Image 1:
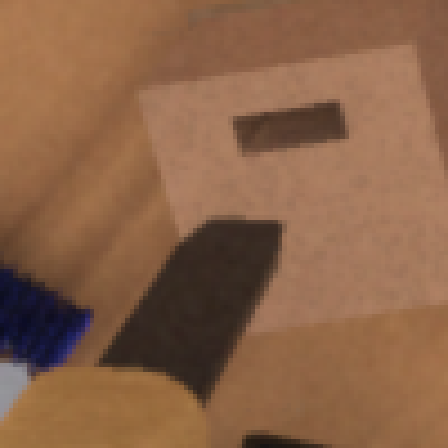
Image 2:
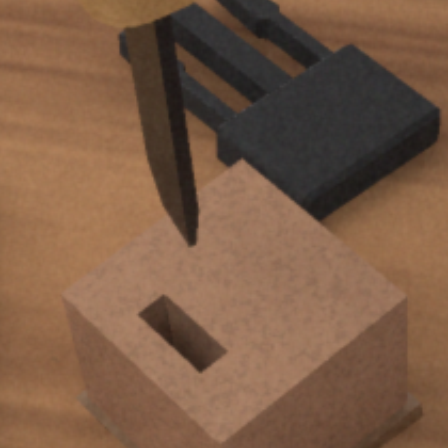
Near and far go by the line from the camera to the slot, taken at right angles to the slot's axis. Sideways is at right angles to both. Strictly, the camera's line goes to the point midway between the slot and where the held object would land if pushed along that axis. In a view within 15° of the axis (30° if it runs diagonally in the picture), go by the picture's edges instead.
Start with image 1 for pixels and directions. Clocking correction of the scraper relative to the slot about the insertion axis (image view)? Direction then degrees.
CCW 14 deg
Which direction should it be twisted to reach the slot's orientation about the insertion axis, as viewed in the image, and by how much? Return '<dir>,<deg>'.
counterclockwise,14
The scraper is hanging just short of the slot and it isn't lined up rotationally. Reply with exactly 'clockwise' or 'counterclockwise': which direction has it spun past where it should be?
clockwise
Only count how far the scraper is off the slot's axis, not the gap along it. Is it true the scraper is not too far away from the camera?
No
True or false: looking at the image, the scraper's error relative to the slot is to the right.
True
